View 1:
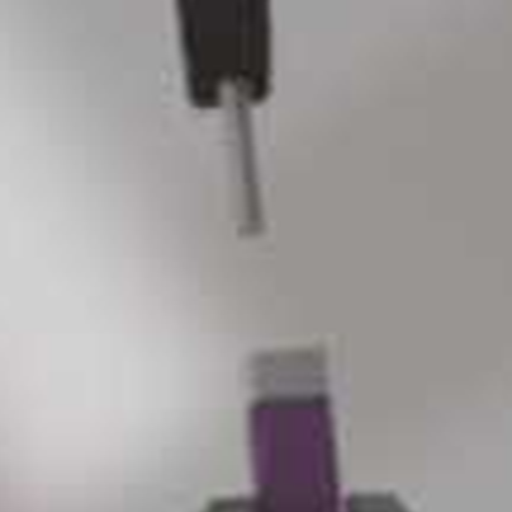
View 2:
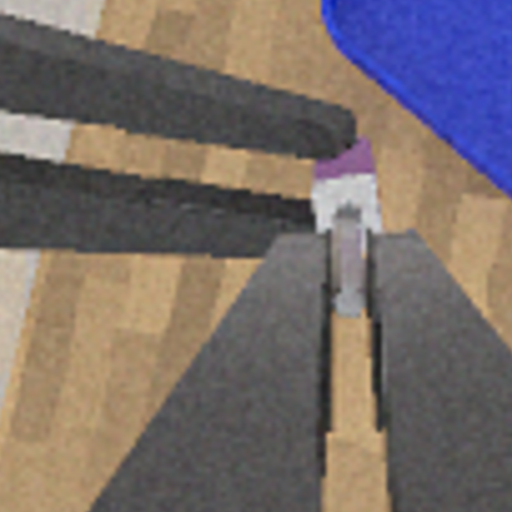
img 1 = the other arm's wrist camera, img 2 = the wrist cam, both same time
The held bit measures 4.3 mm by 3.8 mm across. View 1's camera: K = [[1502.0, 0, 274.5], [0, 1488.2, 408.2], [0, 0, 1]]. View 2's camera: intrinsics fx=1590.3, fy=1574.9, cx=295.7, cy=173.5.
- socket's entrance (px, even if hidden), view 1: (281, 358)
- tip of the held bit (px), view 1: (250, 232)
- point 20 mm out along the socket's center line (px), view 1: (266, 214)
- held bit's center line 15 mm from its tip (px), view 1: (238, 127)
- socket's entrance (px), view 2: (348, 219)
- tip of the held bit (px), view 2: (347, 234)
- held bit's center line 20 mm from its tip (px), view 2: (348, 276)
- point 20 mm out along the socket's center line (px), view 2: (349, 256)
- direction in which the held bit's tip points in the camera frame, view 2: [0.02, -0.22, 0.98]
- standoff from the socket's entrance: 17.6 mm
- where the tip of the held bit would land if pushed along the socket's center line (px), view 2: (346, 203)
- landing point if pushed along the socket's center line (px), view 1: (263, 359)
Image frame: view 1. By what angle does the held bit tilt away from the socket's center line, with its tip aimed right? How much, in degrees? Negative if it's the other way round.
0
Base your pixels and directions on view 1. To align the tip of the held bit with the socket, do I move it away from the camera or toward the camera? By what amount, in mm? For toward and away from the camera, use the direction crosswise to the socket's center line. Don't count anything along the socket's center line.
0.3 mm away
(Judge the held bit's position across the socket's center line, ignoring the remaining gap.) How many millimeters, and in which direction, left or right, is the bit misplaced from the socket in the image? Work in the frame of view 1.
2.4 mm, left
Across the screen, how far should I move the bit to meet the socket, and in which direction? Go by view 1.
2.4 mm to the right
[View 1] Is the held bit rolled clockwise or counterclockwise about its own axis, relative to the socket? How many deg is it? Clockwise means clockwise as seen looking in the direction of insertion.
Can't tell exactly from this view: somewhere between 12° clockwise and 27° counterclockwise. A closer look or another angle would help.
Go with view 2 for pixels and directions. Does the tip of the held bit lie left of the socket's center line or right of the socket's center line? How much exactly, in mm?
0.3 mm left
